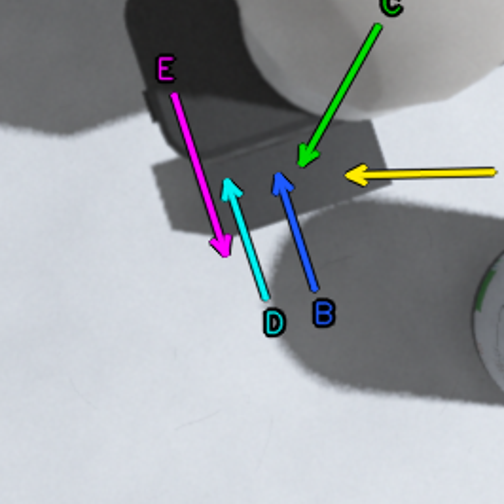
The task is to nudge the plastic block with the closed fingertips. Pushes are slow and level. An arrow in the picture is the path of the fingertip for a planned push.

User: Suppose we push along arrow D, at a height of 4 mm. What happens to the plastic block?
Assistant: It slides, and turns clockwise by about 35° (seen from above).

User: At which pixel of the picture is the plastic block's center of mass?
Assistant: (290, 178)

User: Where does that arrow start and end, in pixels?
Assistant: From (265, 297) to (227, 181)
